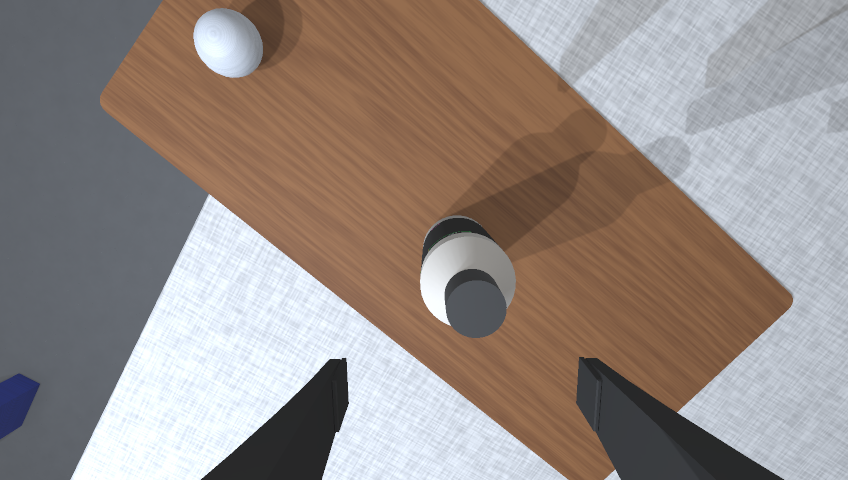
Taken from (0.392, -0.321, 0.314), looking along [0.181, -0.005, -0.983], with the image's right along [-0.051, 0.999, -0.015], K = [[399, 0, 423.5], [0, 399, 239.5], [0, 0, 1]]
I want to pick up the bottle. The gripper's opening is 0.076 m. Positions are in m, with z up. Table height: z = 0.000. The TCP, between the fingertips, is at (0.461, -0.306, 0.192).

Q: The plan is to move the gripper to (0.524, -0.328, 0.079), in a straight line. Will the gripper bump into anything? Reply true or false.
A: false

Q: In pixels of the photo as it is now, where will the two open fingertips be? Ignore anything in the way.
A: (347, 376) and (466, 375)

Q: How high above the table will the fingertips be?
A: 0.079 m

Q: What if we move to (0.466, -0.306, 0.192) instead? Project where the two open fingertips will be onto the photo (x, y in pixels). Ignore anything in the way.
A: (347, 393) and (575, 392)

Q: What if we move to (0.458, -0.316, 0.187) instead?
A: (323, 362) and (545, 361)
